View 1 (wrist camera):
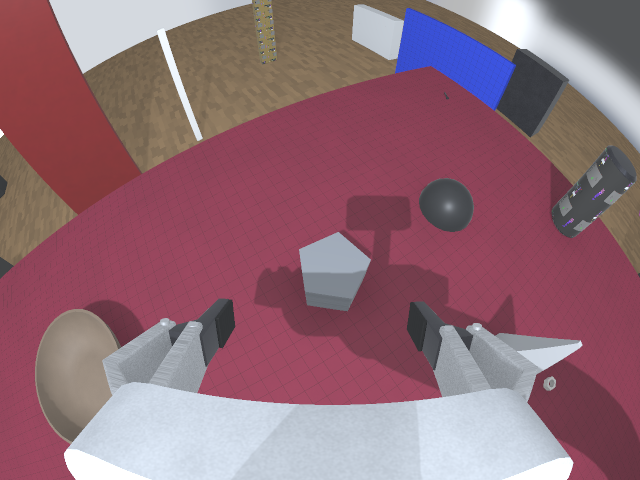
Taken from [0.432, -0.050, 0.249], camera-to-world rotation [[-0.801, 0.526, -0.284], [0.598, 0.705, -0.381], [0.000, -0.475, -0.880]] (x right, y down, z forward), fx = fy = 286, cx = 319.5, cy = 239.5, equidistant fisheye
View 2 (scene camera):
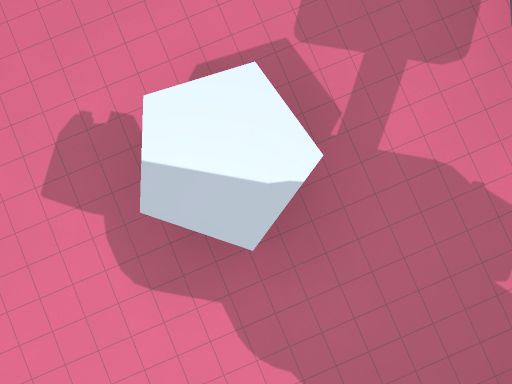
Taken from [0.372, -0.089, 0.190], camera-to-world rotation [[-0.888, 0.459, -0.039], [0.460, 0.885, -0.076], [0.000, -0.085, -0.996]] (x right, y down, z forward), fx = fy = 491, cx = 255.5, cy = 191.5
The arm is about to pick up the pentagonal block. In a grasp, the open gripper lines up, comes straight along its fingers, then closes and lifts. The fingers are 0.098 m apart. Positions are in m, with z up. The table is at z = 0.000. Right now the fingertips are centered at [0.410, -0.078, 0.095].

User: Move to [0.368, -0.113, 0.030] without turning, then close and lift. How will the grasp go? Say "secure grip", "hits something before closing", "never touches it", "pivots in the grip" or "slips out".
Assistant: secure grip

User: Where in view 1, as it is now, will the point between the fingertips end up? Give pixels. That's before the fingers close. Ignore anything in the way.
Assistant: [336, 270]
